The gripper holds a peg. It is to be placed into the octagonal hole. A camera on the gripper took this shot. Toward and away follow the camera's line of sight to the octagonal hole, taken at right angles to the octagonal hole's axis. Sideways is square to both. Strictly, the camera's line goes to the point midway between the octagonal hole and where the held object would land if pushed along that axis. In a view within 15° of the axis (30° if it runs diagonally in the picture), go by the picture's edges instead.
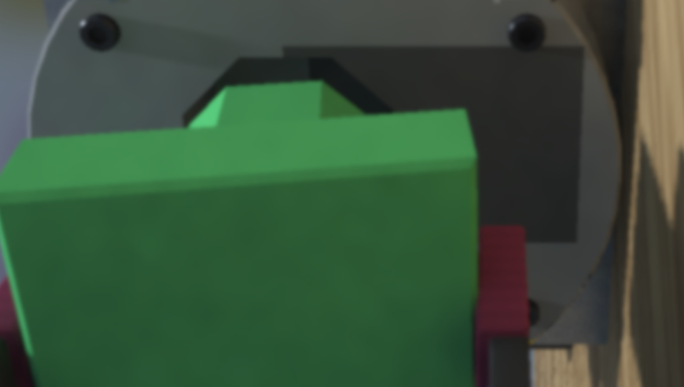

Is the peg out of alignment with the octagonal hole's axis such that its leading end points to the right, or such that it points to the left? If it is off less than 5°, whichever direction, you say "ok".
left
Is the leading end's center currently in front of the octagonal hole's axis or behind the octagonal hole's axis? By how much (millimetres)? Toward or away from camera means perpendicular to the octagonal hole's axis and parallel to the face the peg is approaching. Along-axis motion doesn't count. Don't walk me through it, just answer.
1.4 mm in front
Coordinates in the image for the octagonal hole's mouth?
(294, 154)
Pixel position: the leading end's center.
(284, 177)
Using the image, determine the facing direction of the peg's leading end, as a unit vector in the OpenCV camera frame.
[-0.14, -0.39, 0.91]
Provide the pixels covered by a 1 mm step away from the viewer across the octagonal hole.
4.5
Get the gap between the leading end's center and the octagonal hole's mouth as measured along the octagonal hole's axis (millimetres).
10.2
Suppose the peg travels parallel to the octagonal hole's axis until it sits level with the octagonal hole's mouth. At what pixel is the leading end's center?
(295, 148)
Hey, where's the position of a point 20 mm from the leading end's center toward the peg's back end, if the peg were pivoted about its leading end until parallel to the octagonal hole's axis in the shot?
(258, 243)
